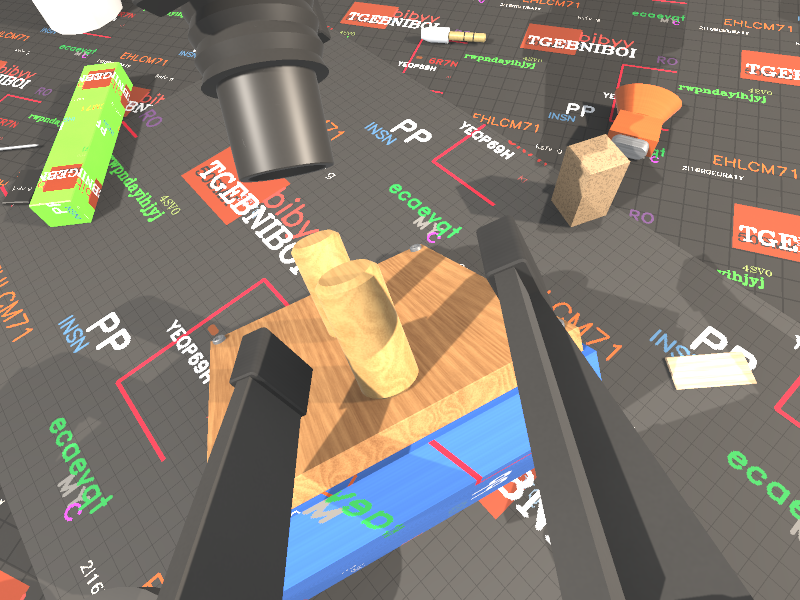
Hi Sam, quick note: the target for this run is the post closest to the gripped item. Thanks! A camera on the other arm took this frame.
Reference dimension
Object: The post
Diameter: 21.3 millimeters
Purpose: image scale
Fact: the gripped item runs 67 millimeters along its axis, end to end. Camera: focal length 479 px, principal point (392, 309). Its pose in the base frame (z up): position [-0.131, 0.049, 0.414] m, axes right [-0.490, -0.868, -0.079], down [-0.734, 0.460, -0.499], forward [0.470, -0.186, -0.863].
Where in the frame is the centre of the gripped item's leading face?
(287, 173)

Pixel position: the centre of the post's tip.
(344, 272)

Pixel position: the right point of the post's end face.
(369, 261)

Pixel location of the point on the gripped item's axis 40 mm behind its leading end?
(253, 23)

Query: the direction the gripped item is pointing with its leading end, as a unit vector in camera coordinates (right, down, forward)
[0.19, 0.96, 0.21]

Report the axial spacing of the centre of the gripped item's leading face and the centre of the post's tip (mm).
33 mm

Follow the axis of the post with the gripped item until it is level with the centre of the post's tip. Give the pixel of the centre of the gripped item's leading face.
(331, 272)

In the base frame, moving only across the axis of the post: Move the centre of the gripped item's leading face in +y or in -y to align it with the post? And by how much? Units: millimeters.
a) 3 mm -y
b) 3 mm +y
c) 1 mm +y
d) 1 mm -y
a

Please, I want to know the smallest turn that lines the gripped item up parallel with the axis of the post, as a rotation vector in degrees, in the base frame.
[-10, -10, 7]

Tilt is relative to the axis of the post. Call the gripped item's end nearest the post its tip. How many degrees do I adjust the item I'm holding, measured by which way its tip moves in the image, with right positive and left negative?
11°

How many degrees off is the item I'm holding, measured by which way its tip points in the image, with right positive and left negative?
-11°

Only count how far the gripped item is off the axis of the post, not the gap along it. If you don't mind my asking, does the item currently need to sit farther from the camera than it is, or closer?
closer

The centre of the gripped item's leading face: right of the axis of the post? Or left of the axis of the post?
Left

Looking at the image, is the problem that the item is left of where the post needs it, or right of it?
It's left of it.

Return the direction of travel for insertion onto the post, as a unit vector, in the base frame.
[-0.58, 0.02, -0.82]

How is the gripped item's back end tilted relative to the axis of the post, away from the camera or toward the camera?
Away

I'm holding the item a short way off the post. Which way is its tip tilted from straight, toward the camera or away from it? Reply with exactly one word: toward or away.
toward
